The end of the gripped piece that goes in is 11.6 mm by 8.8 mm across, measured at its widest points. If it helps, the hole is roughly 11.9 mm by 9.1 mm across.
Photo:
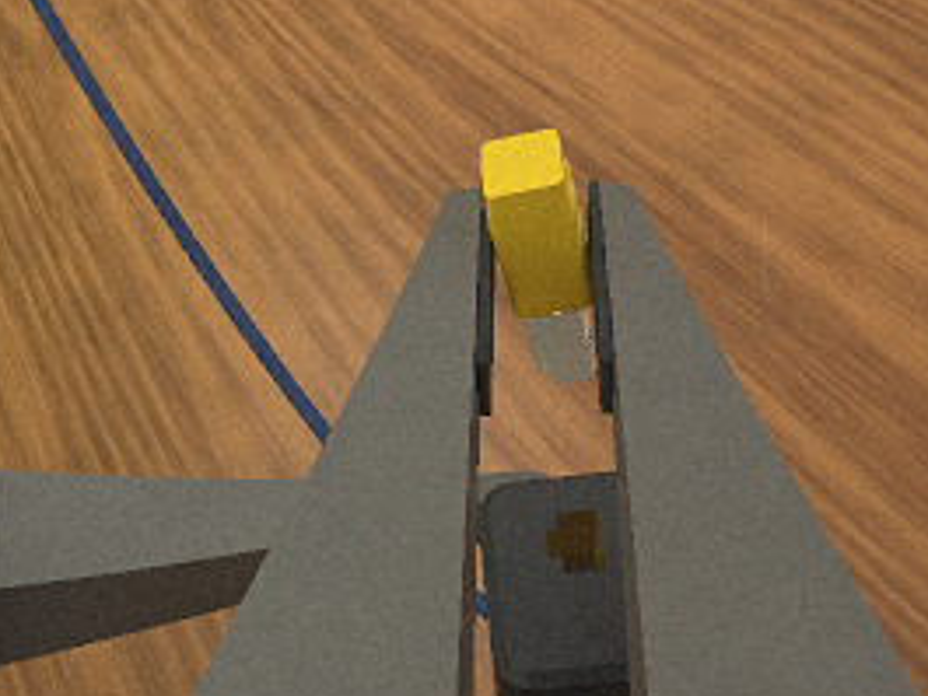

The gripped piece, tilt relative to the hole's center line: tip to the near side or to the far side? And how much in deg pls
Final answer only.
near side, 4 degrees
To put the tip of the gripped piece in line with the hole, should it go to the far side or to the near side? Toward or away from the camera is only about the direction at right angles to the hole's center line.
near side
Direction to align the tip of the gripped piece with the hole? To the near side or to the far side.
near side
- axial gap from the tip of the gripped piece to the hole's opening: 30.4 mm
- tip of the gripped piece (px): (572, 355)
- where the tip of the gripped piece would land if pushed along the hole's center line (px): (570, 470)
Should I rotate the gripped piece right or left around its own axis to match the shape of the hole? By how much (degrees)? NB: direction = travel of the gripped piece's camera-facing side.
right, 3 degrees
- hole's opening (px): (581, 540)
